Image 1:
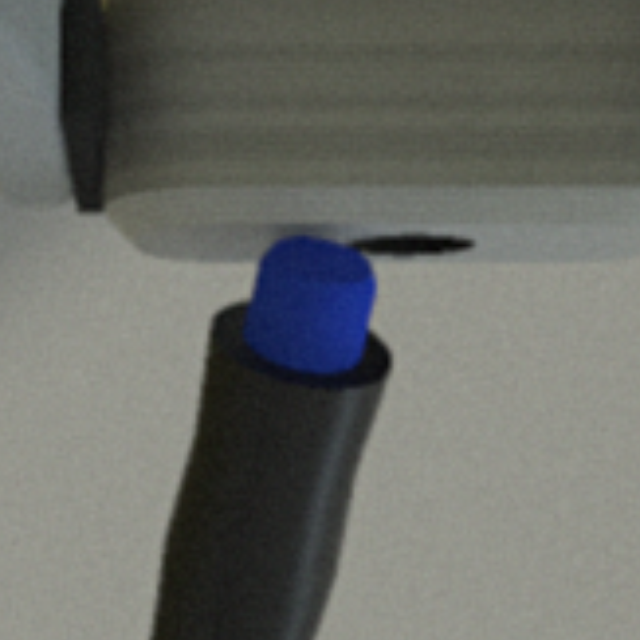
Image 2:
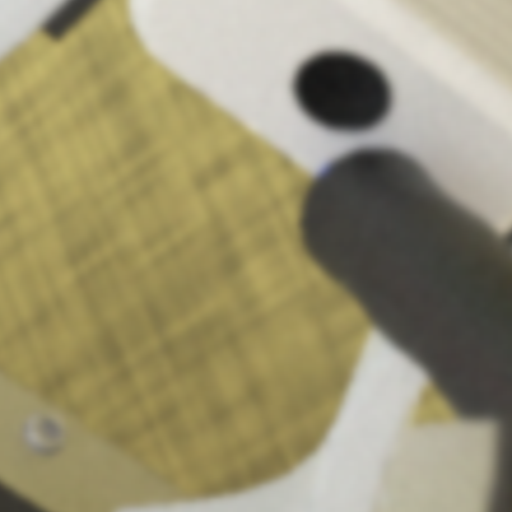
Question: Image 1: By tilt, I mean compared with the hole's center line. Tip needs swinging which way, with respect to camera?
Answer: Away from the camera.
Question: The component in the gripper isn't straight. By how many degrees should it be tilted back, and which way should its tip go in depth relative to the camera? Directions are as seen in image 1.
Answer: 33°, tip away from the camera
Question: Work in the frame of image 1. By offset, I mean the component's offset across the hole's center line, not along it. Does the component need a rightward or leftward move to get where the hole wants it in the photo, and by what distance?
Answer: Rightward, 5 mm
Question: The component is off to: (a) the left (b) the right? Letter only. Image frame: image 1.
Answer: a
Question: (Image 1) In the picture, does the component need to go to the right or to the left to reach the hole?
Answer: It needs to go to the right.
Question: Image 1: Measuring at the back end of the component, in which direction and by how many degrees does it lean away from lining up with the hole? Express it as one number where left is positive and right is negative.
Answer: +13°
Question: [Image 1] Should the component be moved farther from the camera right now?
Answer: Yes
